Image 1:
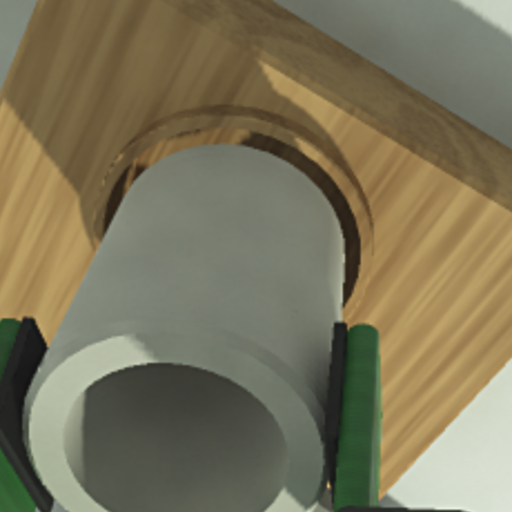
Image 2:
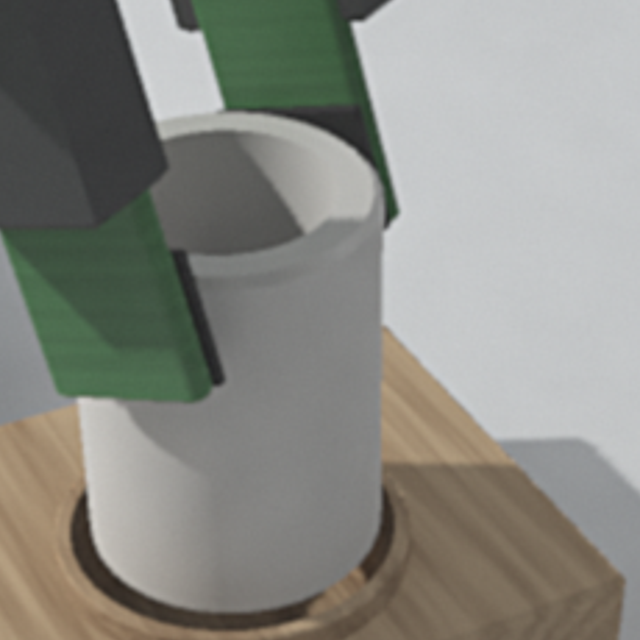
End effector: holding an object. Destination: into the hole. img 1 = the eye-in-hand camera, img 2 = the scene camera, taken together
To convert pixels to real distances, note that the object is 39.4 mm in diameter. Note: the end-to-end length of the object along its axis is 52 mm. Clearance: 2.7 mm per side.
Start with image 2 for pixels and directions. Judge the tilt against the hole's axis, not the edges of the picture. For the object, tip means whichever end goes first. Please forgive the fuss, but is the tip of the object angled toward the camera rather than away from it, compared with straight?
No

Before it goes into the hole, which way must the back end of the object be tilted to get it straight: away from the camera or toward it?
The back end must be tilted 2° away from the camera.
